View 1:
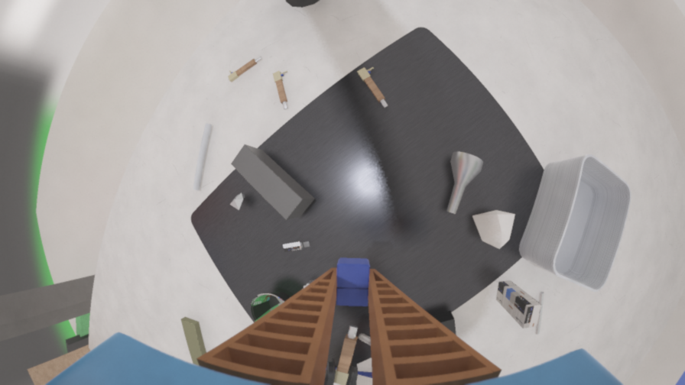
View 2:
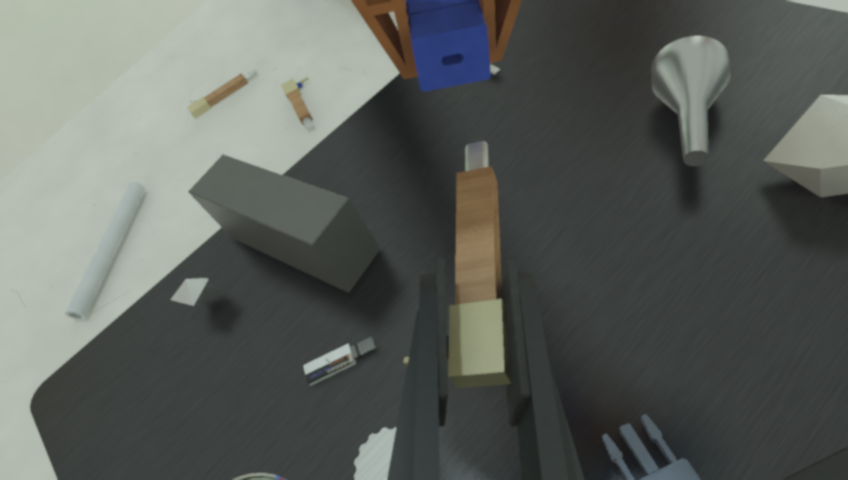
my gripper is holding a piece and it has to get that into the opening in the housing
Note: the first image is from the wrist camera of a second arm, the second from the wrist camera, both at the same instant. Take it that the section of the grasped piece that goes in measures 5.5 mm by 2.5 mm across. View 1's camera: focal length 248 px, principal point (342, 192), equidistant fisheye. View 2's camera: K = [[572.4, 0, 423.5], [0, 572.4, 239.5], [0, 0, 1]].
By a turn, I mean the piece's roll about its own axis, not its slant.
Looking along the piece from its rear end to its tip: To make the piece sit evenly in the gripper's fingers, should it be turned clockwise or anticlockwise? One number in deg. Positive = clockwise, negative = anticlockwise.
+19

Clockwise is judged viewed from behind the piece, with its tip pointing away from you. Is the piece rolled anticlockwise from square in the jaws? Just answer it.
yes

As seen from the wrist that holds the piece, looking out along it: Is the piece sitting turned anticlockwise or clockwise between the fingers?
anticlockwise

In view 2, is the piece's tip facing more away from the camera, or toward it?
away

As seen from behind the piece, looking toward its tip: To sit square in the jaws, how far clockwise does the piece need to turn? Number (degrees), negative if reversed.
+19
